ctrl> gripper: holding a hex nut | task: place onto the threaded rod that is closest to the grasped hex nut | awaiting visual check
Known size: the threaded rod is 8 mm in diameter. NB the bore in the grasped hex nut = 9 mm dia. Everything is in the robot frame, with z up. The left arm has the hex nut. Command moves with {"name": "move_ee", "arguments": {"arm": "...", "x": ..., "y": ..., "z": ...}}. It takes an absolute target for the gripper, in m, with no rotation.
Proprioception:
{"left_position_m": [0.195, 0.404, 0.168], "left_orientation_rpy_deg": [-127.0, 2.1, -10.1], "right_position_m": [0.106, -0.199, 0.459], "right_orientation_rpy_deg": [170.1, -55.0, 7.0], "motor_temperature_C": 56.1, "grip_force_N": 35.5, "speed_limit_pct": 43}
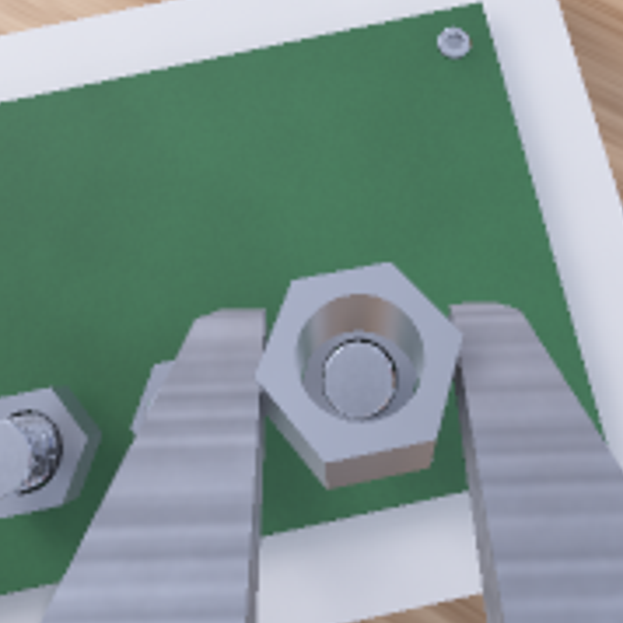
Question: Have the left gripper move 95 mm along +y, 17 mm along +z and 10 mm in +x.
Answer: {"name": "move_ee", "arguments": {"arm": "left", "x": 0.205, "y": 0.499, "z": 0.185}}
